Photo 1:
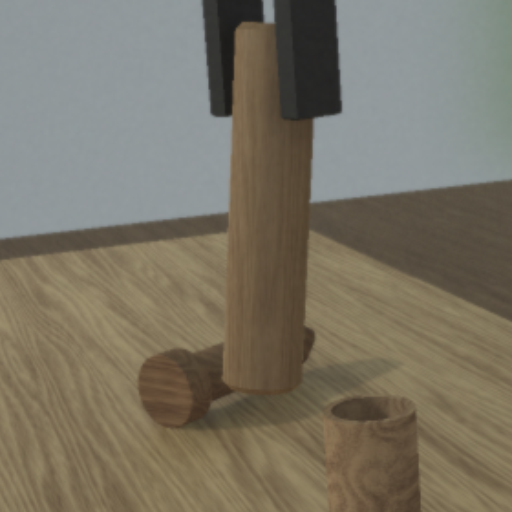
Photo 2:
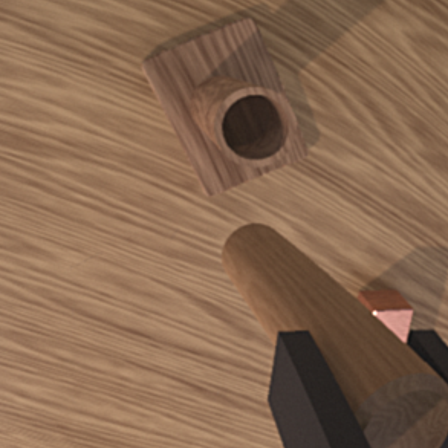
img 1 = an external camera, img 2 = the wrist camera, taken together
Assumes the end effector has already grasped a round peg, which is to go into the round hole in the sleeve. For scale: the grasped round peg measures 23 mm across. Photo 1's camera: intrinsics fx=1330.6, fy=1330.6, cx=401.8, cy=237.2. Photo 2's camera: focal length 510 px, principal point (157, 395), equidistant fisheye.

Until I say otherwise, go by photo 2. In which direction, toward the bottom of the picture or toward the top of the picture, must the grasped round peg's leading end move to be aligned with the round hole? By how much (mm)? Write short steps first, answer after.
Leading end at (252, 253), round hole at (256, 127)
Gap along the axis ≈ 17.7 mm
Pushed straight in, it lands at (242, 235)
Its miss has a component of 108.7 px toward the bottom of the picture
Scale that way ≈ 2.63 px/mm
Offset = 108.7 / 2.63 = 41.3 mm
So: up, 41.3 mm
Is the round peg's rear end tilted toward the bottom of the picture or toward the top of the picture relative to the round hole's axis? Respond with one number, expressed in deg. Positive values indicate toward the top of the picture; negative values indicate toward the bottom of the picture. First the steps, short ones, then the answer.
Leading end at (252, 253)
50 mm back along its center line: (304, 310)
If it were straight, that would be at (294, 329)
The difference has a component of 18.6 px toward the top of the picture
At about 3.35 px/mm, that's 18.6 / 3.35 = 5.6 mm
Its rear end leans asin(5.6 / 50) = 6° that way, so its leading end points toward the bottom of the picture
So: 6
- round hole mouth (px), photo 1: (369, 408)
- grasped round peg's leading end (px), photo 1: (262, 386)
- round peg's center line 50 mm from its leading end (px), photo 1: (269, 215)
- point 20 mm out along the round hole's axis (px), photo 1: (365, 347)
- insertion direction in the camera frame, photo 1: [0.05, 0.98, 0.19]
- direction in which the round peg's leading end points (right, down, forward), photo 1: [-0.05, 0.99, 0.14]
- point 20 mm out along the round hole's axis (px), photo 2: (271, 137)
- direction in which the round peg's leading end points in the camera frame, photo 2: [-0.10, -0.53, 0.84]
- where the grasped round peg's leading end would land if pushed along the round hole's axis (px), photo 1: (266, 444)
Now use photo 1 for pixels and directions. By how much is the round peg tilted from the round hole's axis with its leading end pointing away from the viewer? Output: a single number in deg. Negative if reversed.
-3
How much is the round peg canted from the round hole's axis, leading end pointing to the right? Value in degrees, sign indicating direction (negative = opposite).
-6
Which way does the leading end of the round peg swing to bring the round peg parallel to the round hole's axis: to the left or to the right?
right
